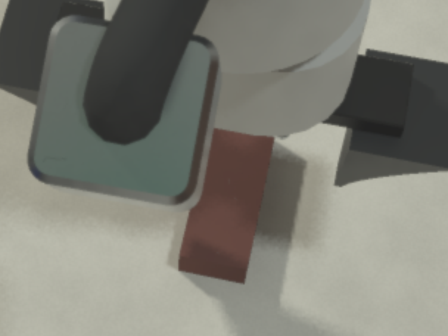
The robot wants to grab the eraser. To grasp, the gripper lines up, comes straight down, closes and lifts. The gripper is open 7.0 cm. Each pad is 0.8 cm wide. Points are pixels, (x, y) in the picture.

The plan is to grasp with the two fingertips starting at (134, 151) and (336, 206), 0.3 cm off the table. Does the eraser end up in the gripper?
Yes.
